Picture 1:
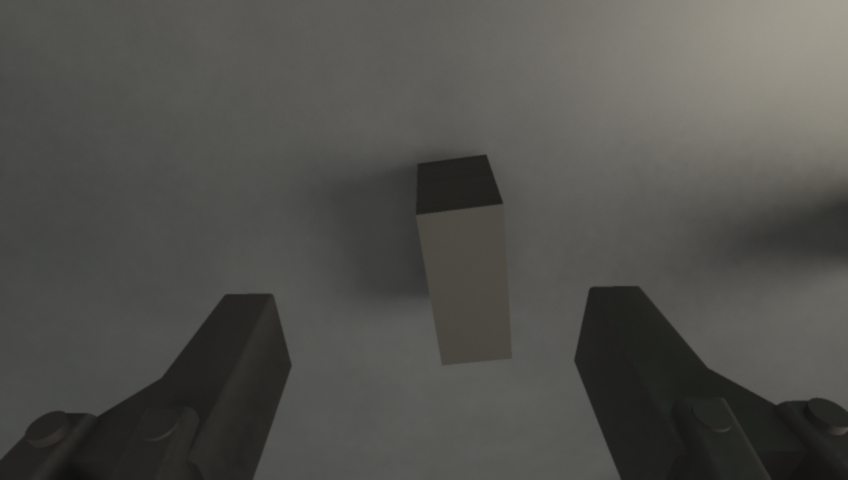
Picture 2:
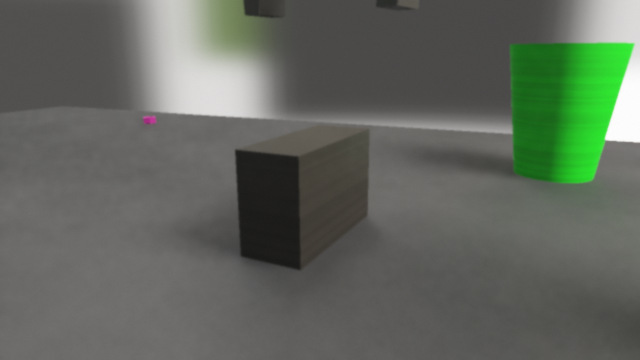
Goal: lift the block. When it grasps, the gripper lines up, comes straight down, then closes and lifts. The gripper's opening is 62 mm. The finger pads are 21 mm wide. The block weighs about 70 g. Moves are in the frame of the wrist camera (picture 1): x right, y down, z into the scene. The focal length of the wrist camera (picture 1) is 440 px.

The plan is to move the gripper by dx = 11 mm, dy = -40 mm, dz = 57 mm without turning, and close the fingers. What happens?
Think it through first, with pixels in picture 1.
Open fingertips: (371, 180) and (554, 175)
Their height above the table: 26 mm
Way in: clear.
The fingers overlap it by 17 mm from their tips.
Width at the pads: 27 mm
Once gripped, the pads press on it head-on.
Weight: about 70 g
Center of mass: (464, 259), 32 mm horizontally from the middle of where it's gripped
The pads can hold that.
Answer: It's held firmly, and lifts cleanly.

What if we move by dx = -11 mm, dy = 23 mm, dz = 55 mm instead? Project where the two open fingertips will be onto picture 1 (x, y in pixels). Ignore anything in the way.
(301, 367) and (488, 364)

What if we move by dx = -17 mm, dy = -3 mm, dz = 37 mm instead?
(264, 295) and (477, 291)

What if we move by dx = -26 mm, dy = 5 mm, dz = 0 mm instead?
(159, 357) and (456, 352)

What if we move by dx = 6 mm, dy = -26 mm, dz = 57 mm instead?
(355, 221) and (539, 217)
